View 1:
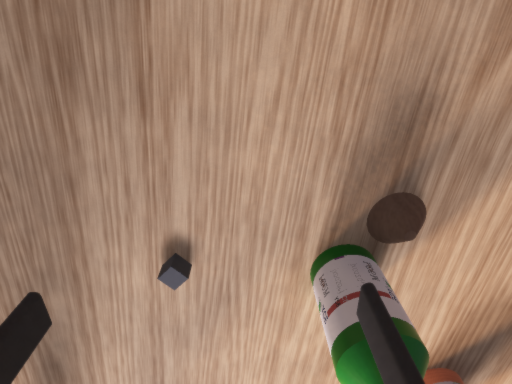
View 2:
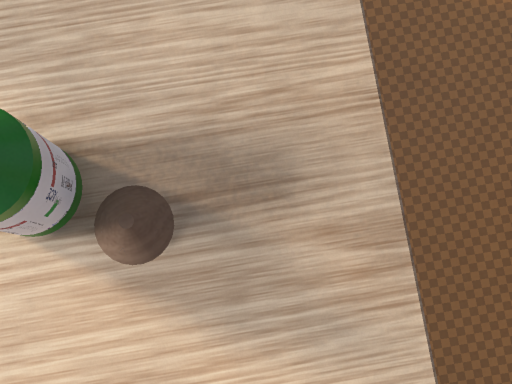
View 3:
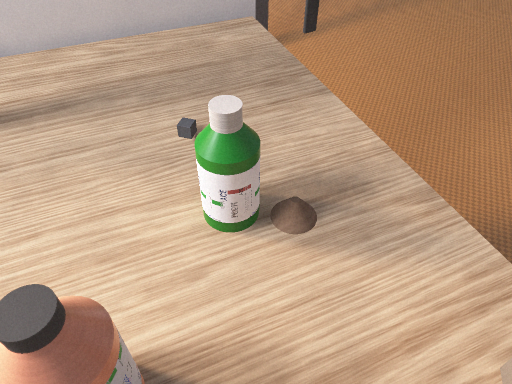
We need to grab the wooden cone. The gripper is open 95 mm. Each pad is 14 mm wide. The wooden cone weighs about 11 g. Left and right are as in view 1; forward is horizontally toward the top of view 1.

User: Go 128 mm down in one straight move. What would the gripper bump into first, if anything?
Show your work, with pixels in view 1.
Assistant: Path of the gripper's tip: [204, 302] to [227, 160]
Height above the table: 149 mm to 21 mm
Nothing is in the way.
Answer: Nothing
